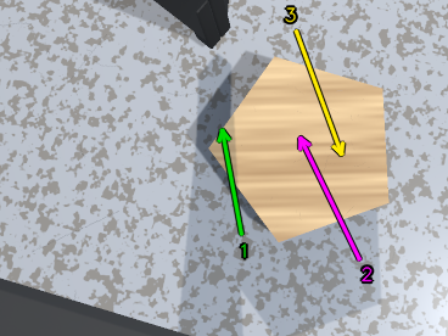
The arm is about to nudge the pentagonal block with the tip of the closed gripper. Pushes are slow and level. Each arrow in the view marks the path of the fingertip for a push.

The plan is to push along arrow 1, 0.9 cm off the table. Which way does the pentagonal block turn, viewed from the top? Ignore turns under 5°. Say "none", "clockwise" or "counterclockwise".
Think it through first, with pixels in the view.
The push goes from [241, 234] to [222, 130].
In the view, it goes mostly up.
The center of mass is at [304, 148].
The push's line passes left of the center of mass.
Pushing up, left of the center of mass, turns it clockwise.
Answer: clockwise
